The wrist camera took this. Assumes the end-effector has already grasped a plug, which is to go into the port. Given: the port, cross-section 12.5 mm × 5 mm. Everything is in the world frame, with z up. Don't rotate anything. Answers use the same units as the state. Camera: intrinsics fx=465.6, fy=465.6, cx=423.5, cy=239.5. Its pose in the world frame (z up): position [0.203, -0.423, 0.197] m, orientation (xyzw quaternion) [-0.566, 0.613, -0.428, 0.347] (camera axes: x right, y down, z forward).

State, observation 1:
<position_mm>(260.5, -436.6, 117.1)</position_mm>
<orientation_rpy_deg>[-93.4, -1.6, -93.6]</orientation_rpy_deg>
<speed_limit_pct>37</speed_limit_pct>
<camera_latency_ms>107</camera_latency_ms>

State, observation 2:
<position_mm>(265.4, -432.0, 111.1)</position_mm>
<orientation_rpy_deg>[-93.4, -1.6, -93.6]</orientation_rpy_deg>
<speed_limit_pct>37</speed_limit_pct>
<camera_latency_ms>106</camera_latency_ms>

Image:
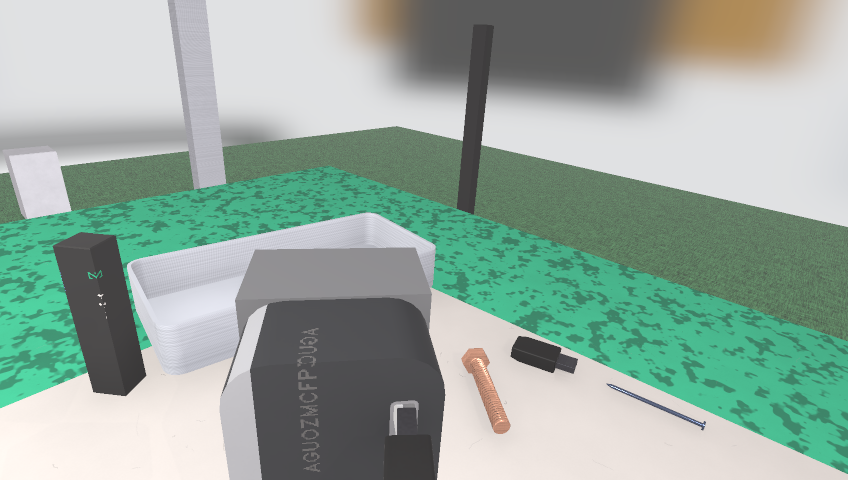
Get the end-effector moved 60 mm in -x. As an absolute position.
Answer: (205.4, -432.0, 111.1)

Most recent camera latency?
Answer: 106 ms

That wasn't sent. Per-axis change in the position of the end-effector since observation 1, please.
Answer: (4.9, 4.6, -6.0)

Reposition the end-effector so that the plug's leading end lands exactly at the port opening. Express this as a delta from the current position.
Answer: (0.7, 0.6, 0.4)
